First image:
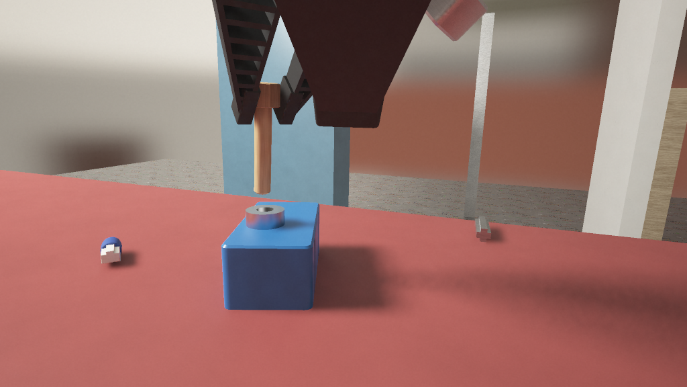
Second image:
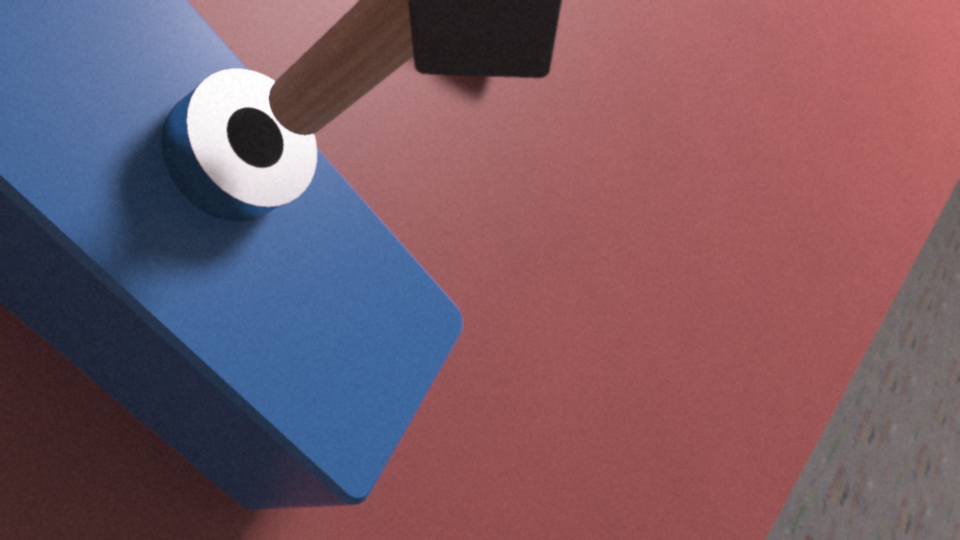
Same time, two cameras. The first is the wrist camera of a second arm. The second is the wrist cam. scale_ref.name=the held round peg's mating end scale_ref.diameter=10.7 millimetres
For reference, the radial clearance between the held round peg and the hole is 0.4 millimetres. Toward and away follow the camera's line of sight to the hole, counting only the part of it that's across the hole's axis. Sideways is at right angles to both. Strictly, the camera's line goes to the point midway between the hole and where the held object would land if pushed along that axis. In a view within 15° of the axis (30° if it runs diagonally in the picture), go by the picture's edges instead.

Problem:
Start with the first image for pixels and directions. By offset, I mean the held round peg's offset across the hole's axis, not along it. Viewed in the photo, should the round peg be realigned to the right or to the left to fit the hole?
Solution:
Right

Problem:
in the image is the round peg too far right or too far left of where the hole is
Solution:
too far left

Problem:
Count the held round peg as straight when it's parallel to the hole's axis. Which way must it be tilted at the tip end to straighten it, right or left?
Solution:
right

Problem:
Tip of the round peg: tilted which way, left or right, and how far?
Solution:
2° to the left

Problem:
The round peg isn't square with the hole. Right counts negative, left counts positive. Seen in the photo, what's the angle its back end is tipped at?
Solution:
-2°

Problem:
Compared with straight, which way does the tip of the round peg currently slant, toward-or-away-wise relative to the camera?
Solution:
Away from the camera

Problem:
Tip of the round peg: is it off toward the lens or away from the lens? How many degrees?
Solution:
Away from the lens, 5°
